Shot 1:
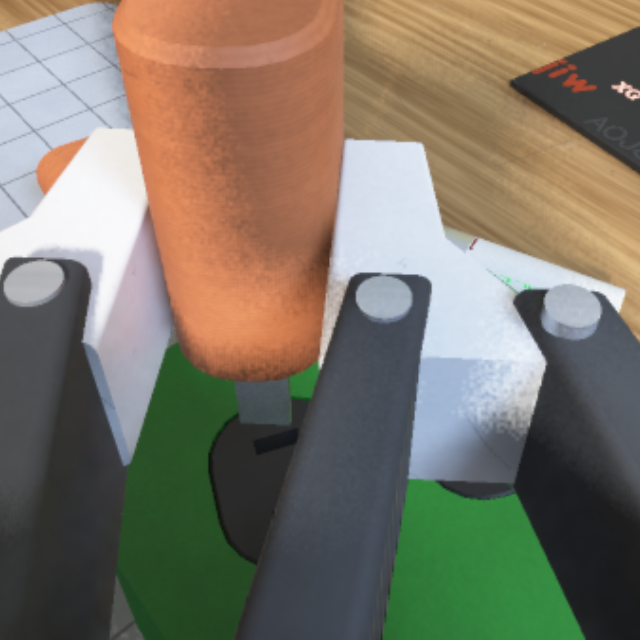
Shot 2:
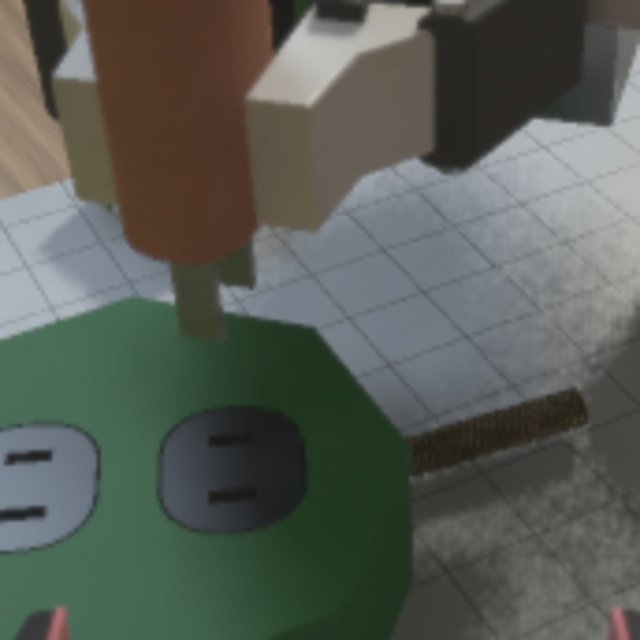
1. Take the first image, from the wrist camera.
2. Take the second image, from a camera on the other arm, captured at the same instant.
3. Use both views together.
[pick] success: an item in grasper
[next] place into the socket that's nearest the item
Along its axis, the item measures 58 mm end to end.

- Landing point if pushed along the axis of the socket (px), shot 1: (283, 490)
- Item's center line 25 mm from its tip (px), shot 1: (260, 244)

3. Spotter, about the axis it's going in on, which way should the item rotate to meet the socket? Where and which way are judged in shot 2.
Counterclockwise

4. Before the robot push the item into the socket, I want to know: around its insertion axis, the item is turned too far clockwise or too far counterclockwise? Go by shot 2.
Too far clockwise
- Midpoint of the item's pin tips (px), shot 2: (219, 311)
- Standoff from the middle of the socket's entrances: 28.8 mm

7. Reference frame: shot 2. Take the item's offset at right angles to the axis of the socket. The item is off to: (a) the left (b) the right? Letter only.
b
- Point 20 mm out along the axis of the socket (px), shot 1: (281, 401)
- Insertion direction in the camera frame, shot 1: [-0.04, 0.76, 0.65]
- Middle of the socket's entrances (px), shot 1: (287, 475)
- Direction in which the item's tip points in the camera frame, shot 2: [0.05, 0.74, 0.67]
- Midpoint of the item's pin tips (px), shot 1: (273, 378)
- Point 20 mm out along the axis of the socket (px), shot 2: (218, 368)
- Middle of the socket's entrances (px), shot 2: (232, 466)
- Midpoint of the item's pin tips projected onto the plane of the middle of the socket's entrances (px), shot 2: (239, 456)

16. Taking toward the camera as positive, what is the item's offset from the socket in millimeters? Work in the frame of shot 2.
-2.2 mm
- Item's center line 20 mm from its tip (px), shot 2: (203, 193)
